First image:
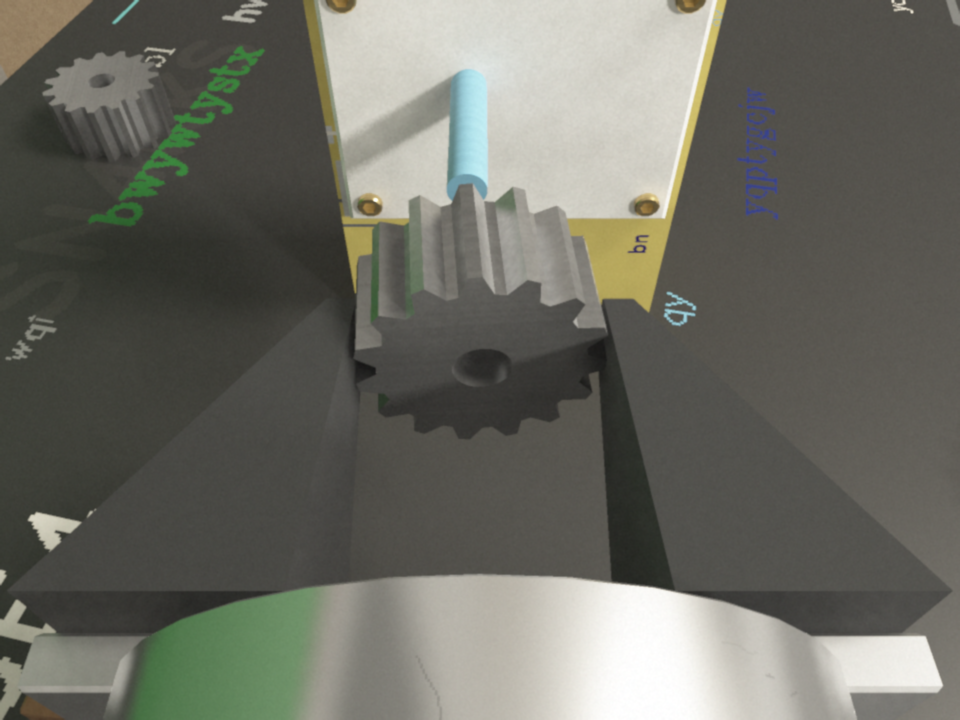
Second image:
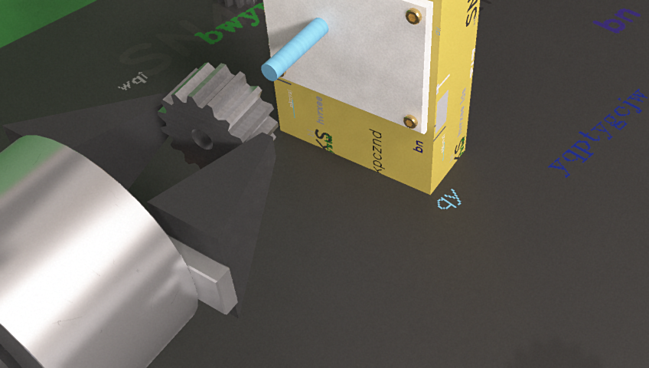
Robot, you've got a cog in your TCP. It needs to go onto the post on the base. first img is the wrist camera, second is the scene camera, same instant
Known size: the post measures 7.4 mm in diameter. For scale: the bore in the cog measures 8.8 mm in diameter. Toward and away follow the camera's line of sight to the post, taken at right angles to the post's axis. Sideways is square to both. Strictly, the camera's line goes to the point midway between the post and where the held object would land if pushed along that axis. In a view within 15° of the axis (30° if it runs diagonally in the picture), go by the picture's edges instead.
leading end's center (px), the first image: (473, 276)
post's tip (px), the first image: (467, 190)
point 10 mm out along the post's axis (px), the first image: (466, 228)
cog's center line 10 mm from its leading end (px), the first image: (478, 323)
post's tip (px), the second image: (269, 72)
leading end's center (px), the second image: (233, 106)
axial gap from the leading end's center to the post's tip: 22.3 mm
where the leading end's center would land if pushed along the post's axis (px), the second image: (271, 72)
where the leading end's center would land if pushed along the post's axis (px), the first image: (474, 187)
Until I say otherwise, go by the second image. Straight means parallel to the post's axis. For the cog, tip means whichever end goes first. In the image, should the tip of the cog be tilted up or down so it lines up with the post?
down
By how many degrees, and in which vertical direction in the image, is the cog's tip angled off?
3° up
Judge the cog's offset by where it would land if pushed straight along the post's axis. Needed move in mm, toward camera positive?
-1.4 mm
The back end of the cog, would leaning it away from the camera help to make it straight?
Yes
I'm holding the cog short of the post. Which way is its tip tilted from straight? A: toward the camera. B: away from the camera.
B
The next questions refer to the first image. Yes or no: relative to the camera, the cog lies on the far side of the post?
No
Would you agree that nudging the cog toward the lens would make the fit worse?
Yes
